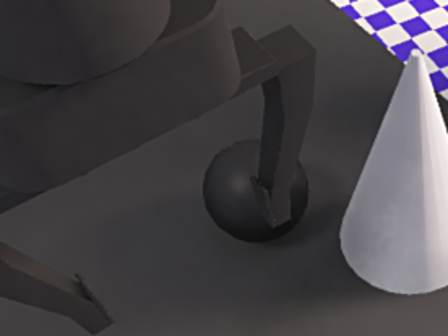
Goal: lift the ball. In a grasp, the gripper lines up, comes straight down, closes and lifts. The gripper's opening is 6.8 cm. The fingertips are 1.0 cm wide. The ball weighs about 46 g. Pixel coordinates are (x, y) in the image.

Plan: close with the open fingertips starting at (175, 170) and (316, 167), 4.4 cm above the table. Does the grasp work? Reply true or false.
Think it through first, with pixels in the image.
Way in: clear.
The fingers overlap it by 0.9 cm from their tips.
They meet a corner or a slope.
That's too steep for friction to hold.
Answer: false
